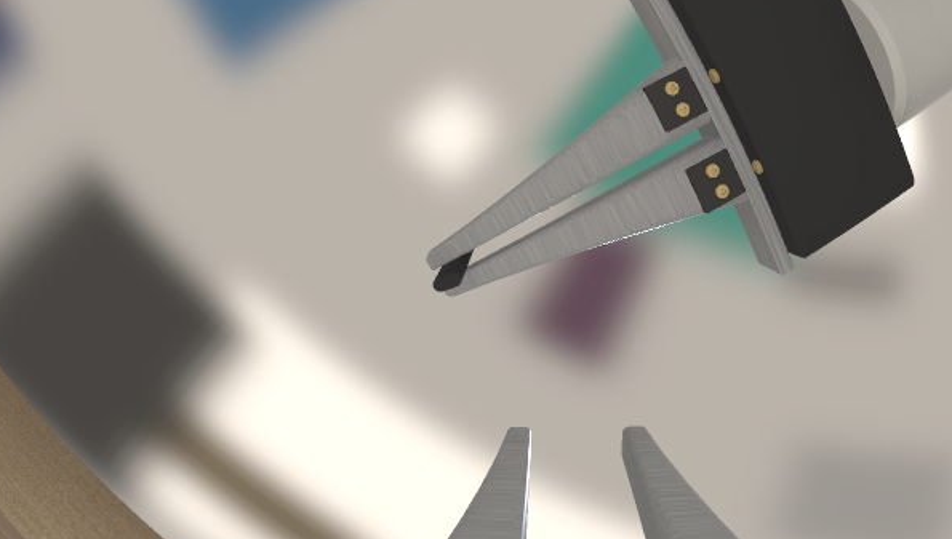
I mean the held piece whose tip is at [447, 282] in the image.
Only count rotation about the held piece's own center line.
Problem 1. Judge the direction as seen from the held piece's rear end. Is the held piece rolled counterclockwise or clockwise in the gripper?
Counterclockwise
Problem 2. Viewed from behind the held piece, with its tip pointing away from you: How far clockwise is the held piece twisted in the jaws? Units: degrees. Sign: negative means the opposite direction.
-7
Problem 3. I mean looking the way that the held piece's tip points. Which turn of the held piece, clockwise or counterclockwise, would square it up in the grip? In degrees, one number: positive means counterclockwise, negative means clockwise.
-7
